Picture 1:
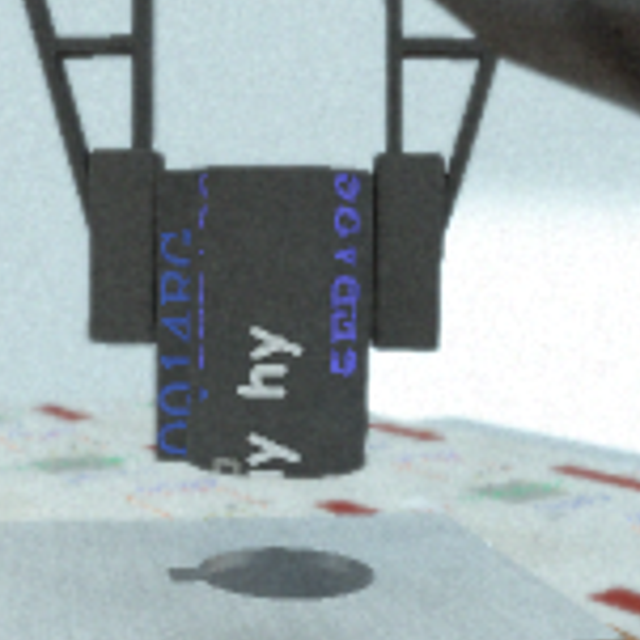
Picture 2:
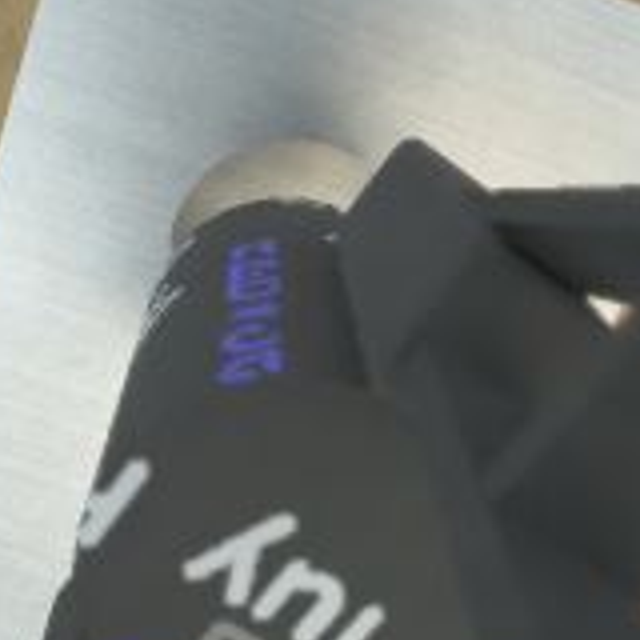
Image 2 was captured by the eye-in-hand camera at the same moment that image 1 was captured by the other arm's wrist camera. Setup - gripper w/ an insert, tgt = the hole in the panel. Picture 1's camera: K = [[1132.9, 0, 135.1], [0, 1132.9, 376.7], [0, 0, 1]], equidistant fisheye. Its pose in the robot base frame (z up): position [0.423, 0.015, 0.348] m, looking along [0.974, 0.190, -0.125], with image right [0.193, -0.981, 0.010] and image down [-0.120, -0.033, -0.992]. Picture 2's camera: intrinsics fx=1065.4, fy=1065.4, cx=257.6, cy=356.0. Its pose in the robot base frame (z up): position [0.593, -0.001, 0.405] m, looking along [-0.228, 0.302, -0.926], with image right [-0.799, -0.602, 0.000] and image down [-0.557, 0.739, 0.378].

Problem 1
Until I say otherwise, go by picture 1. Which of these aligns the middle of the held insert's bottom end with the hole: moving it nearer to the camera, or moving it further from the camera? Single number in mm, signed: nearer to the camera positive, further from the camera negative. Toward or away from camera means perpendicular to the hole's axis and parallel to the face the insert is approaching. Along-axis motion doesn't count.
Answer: -0.3
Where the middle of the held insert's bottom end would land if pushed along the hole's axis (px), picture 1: (272,571)
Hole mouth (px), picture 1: (286,571)
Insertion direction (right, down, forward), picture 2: [0.00, -0.38, 0.93]
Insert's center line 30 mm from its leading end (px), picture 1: (281,235)
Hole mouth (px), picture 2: (289,261)
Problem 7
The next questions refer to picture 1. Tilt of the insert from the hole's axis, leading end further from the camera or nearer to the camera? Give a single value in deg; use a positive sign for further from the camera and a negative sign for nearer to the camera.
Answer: 0
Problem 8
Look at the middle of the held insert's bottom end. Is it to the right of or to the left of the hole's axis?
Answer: Left
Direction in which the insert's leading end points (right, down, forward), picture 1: [-0.01, 0.99, 0.12]
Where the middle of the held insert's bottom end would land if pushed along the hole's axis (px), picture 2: (281,278)
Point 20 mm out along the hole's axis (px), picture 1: (291,427)
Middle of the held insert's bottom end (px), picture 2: (285,333)
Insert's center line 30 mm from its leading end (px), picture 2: (292,506)
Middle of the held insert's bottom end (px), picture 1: (276,461)
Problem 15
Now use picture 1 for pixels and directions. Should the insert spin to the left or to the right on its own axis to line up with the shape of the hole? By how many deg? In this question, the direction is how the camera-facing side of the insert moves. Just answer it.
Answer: Right, 15°
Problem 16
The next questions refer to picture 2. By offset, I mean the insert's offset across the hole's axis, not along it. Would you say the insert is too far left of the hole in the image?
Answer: Yes
